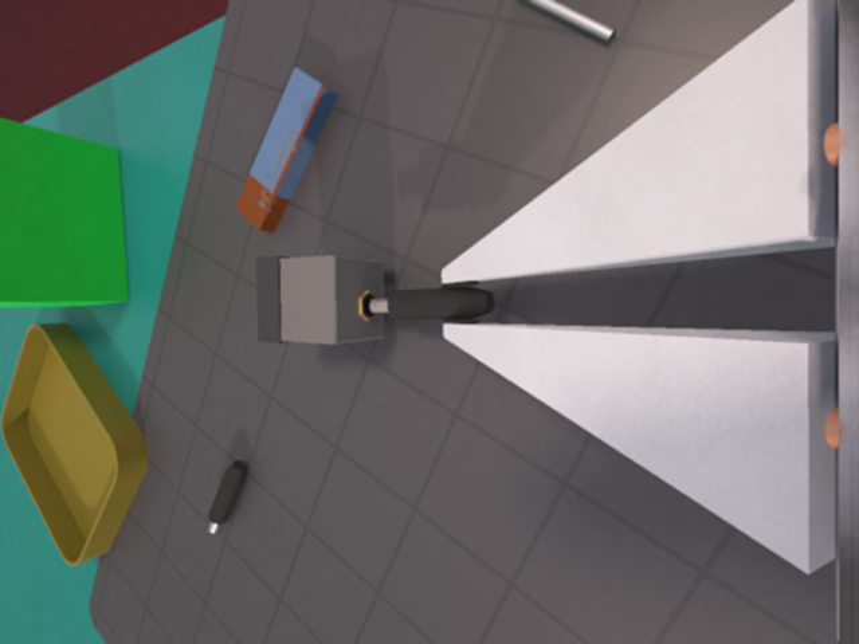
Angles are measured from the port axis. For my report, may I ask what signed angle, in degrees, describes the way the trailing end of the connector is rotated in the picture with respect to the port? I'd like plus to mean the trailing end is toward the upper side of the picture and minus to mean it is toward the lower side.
+2°

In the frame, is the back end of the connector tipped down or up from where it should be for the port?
up

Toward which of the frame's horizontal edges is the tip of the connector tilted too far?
Toward the bottom edge
